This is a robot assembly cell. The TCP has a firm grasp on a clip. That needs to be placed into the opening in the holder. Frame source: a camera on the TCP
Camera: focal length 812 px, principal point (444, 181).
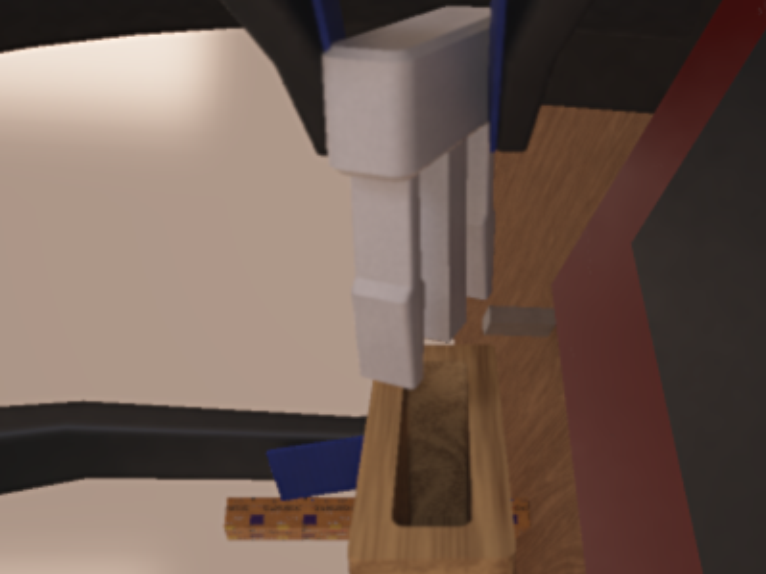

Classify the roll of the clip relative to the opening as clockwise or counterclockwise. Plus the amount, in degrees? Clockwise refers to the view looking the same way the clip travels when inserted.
clockwise, 23°

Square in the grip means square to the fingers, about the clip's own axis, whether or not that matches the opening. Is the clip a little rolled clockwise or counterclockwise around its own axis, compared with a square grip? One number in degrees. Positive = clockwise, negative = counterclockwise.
23

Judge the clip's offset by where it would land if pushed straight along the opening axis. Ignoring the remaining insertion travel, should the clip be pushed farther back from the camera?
No.

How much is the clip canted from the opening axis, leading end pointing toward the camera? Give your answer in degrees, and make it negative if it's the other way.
0
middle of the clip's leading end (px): (432, 329)
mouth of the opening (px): (434, 431)
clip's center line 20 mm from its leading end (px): (430, 194)
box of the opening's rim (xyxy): [390, 360, 473, 527]
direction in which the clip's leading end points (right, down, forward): [0.01, 0.94, 0.34]
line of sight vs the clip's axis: 60°
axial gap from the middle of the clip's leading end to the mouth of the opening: 0.55 cm
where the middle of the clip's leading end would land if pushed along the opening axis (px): (432, 364)
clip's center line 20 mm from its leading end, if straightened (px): (428, 194)
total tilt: 0°
